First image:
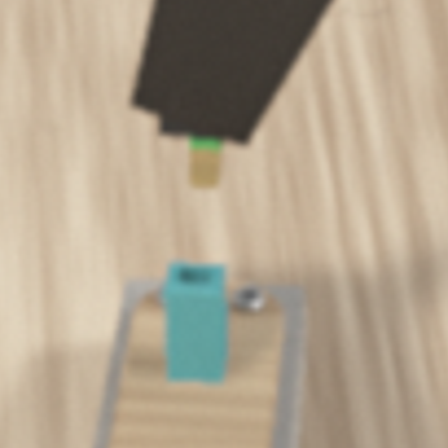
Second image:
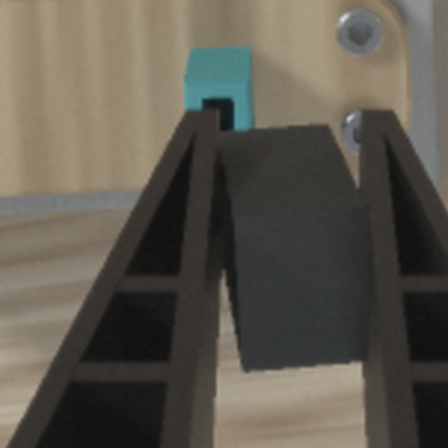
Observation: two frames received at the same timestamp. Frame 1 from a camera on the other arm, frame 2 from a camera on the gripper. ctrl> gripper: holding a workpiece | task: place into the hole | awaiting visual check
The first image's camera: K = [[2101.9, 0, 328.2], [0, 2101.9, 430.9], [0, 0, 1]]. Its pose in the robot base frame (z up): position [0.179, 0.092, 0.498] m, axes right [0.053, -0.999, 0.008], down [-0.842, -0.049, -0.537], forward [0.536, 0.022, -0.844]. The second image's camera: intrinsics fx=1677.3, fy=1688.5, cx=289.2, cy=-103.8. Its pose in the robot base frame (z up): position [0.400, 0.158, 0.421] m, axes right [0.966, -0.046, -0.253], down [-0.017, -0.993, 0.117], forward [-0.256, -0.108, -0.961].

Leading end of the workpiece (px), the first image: (204, 185)
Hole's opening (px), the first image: (195, 275)
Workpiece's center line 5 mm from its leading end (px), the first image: (205, 152)
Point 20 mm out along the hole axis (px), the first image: (192, 154)
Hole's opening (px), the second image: (218, 120)
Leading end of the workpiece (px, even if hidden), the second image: (265, 160)
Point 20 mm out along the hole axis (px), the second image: (212, 175)
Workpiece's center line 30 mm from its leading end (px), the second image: (303, 284)
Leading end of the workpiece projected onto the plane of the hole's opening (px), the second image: (264, 128)
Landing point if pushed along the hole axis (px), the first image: (205, 255)
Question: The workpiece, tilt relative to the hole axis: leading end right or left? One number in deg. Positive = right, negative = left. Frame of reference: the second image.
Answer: -5
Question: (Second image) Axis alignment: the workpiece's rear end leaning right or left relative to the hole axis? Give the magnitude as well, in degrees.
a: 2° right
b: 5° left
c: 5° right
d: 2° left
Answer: c
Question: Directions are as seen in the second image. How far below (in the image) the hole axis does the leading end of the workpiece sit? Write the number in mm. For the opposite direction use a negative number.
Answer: +1
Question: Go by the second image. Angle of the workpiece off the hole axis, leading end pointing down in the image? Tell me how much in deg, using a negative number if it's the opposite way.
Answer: -3
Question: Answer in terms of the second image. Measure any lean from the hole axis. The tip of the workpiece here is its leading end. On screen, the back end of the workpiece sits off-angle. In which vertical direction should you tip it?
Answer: Up
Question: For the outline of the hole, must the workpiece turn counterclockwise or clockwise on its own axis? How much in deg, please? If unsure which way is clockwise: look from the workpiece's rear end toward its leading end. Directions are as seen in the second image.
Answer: 0°
